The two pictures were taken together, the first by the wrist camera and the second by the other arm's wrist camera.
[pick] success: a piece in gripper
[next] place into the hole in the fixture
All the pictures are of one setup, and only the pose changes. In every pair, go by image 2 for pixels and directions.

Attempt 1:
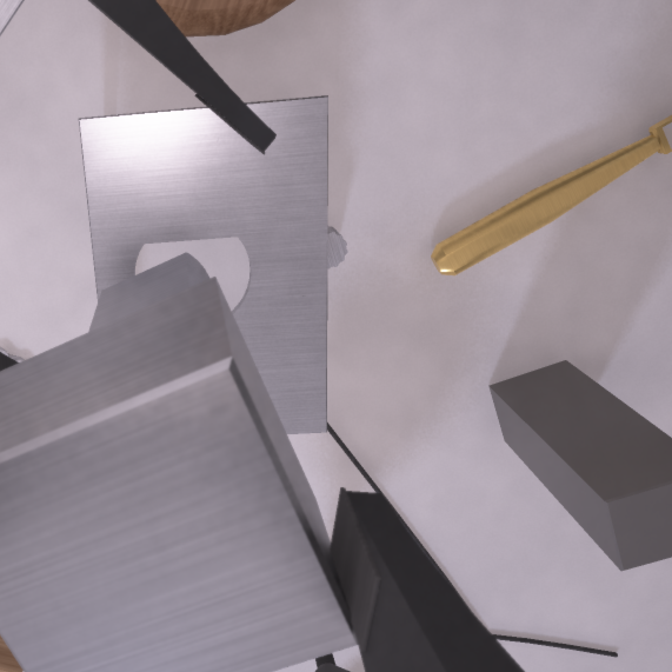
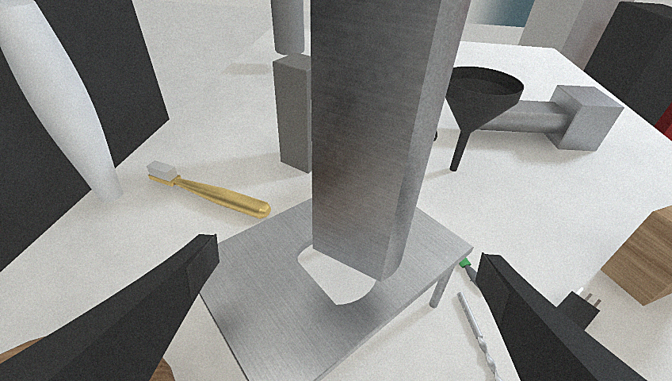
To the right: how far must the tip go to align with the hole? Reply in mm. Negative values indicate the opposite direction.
-9
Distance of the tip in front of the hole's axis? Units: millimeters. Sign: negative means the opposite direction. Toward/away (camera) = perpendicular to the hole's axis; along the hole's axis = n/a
8
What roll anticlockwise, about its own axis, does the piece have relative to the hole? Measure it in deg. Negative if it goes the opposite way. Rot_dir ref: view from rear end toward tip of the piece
21
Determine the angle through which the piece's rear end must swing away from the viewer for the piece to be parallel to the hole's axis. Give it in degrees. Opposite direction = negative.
0
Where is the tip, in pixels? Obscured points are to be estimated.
x=357, y=248
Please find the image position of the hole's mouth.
x=335, y=265
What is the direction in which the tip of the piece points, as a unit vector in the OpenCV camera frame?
[-0.04, 0.77, 0.64]

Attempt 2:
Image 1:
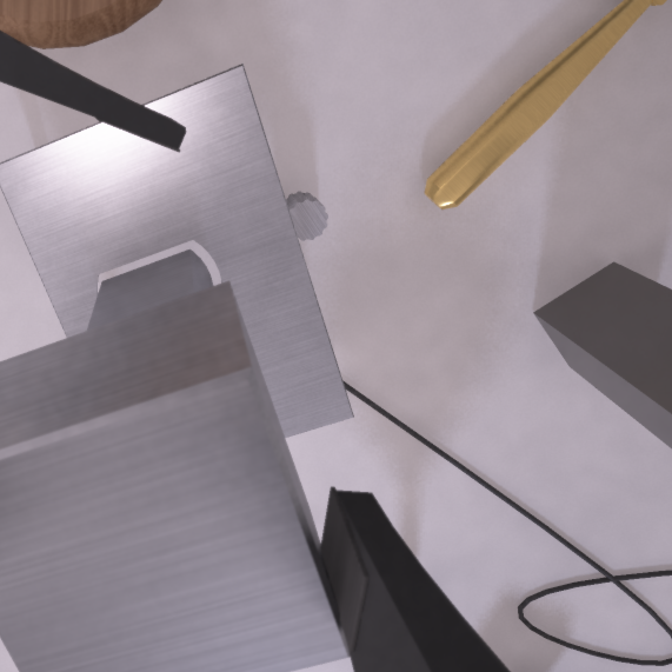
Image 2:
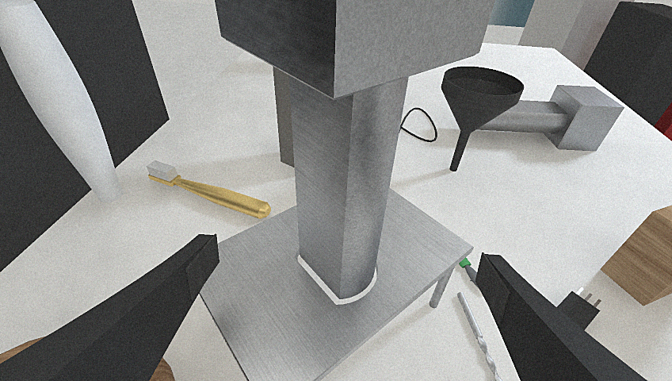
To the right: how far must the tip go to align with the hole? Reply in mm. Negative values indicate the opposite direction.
0
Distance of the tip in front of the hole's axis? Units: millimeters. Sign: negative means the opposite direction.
1
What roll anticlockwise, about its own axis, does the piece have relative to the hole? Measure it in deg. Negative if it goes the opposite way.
0
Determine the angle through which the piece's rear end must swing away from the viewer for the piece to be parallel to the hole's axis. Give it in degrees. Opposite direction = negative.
0
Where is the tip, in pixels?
x=336, y=266
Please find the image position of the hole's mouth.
x=335, y=265
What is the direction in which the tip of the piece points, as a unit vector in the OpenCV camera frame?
[-0.03, 0.77, 0.64]

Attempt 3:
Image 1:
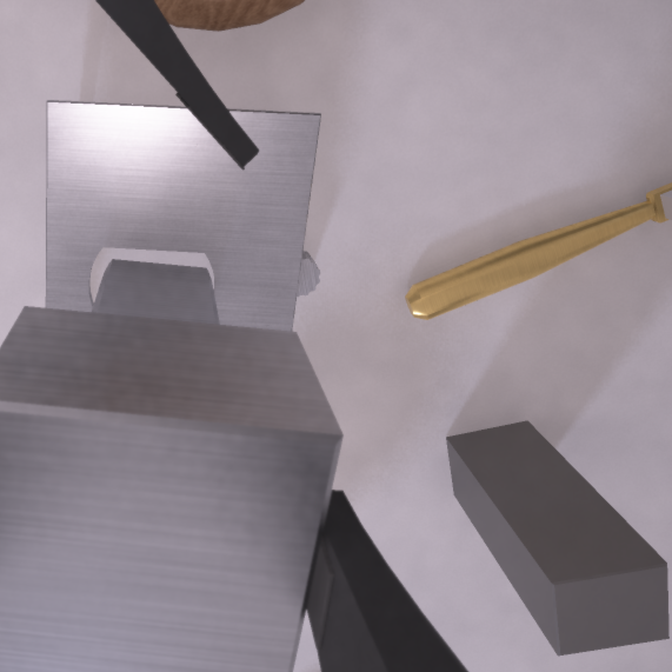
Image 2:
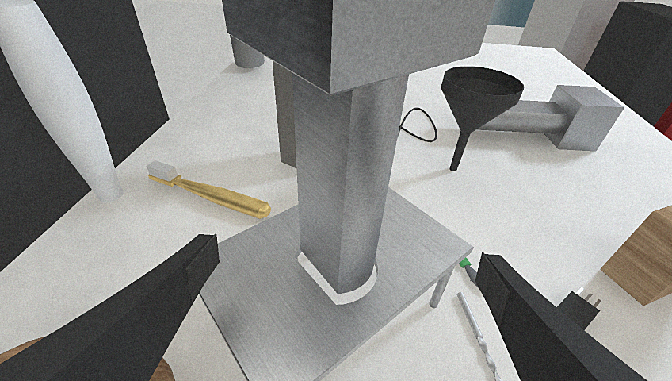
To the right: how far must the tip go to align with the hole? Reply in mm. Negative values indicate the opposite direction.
0
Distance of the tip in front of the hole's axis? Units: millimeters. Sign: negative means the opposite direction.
-2
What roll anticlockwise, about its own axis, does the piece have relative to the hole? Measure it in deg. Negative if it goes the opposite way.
-2
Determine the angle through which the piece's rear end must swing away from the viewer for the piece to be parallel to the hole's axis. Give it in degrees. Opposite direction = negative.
0
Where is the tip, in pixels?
x=335, y=261
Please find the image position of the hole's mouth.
x=335, y=265
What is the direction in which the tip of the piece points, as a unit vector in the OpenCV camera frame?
[-0.04, 0.77, 0.64]

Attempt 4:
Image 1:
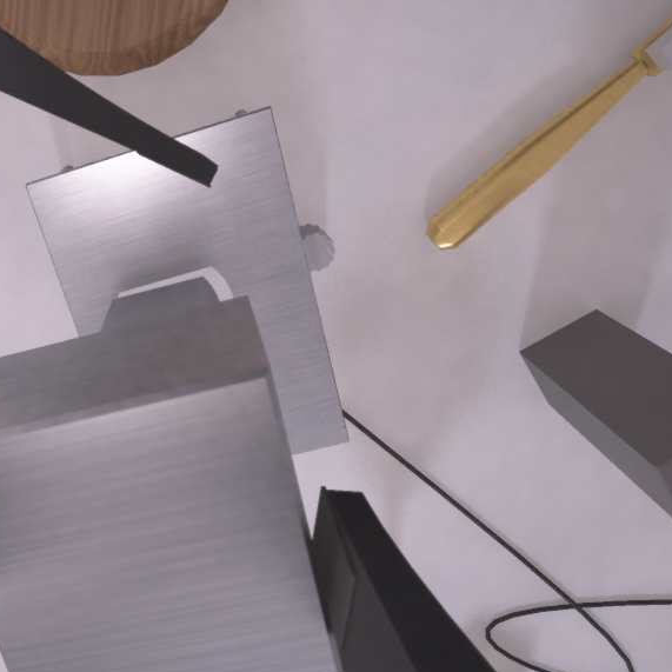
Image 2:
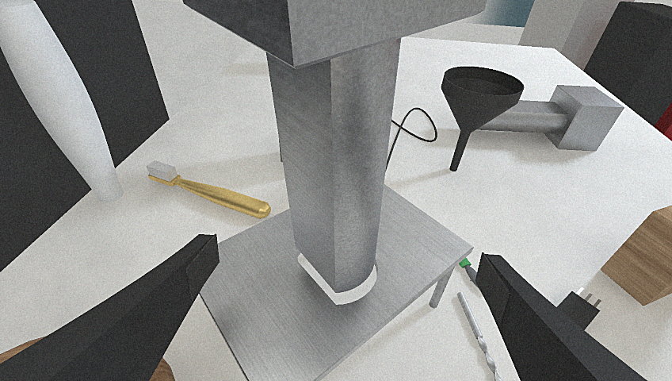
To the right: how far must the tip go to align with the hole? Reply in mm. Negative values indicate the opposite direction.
1
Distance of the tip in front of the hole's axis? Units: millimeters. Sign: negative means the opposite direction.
4
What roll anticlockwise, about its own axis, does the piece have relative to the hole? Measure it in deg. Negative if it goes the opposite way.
-1
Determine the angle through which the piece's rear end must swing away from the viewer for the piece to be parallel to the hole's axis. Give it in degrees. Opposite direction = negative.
3
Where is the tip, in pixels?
x=333, y=257
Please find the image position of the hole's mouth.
x=335, y=265
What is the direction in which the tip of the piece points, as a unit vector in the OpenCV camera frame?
[0.01, 0.74, 0.68]

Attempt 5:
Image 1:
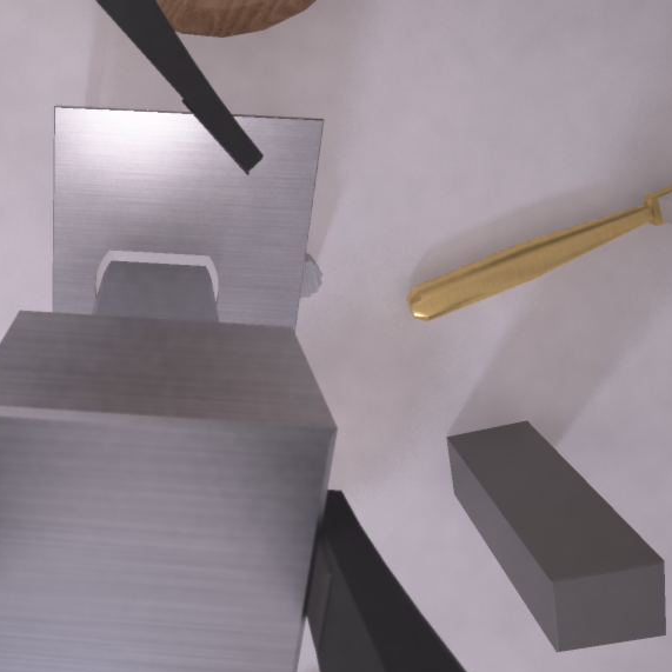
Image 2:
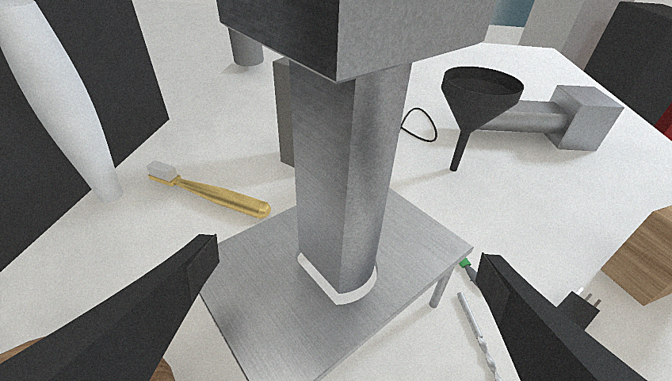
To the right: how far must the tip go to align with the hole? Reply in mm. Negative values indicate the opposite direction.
0
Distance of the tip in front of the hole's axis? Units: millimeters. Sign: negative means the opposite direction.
0
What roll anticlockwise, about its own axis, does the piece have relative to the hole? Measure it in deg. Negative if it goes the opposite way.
0
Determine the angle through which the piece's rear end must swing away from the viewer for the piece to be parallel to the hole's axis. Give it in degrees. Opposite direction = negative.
0
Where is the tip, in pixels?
x=335, y=260
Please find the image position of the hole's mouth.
x=335, y=265
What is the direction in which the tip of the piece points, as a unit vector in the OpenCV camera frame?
[-0.04, 0.77, 0.64]
